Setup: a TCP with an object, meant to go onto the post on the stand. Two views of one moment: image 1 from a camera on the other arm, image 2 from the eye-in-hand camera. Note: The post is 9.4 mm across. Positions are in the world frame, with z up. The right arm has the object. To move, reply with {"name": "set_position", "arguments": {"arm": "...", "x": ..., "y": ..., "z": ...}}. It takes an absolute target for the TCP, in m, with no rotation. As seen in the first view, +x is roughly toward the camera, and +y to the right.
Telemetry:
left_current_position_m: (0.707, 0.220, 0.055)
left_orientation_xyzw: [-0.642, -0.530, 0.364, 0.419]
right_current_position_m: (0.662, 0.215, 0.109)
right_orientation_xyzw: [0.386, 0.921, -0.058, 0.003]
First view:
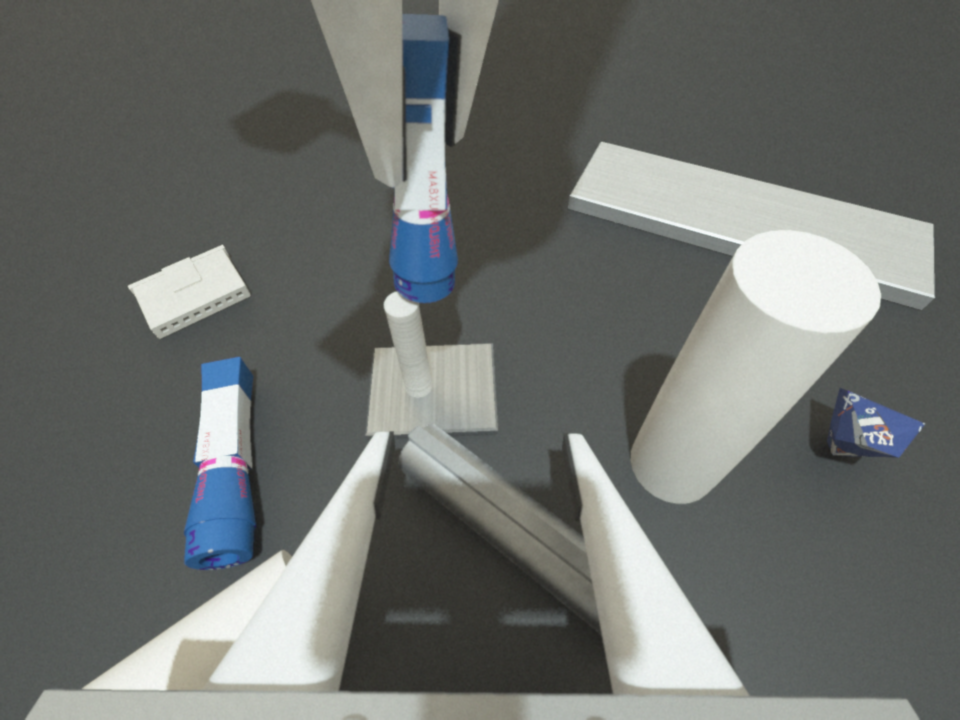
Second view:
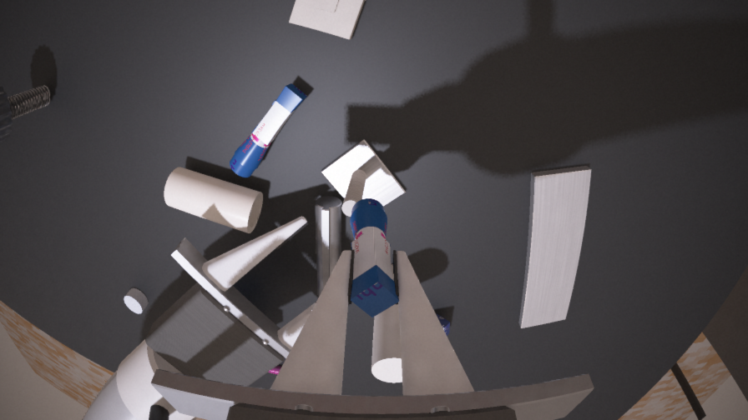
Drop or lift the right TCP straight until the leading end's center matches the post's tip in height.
{"name": "set_position", "arguments": {"arm": "right", "x": 0.662, "y": 0.215, "z": 0.107}}
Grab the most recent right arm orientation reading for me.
[0.386, 0.921, -0.058, 0.003]
